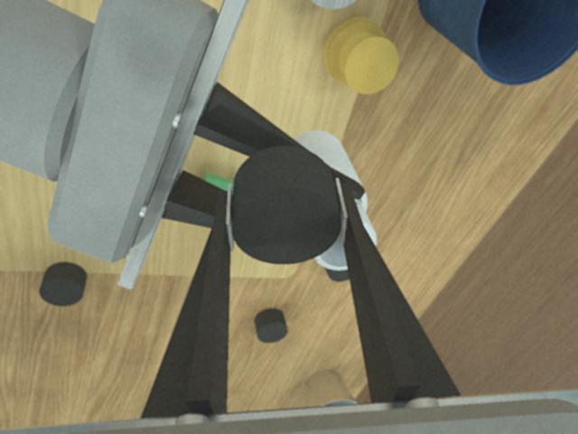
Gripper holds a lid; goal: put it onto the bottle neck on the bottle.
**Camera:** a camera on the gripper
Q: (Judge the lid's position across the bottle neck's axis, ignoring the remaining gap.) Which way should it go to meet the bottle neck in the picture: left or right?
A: Right
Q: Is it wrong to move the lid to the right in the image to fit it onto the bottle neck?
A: No
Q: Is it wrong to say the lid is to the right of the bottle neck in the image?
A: Yes
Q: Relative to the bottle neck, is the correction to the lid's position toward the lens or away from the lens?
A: Away from the lens
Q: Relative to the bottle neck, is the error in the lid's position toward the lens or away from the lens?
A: Toward the lens
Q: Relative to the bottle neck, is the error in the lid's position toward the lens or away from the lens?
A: Toward the lens
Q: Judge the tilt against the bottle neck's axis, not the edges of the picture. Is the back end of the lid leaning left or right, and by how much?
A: Left, 5°
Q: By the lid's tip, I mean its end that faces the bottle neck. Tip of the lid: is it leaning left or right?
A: Right.
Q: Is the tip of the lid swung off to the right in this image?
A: Yes.
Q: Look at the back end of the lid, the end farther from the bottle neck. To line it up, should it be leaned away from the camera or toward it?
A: Toward it
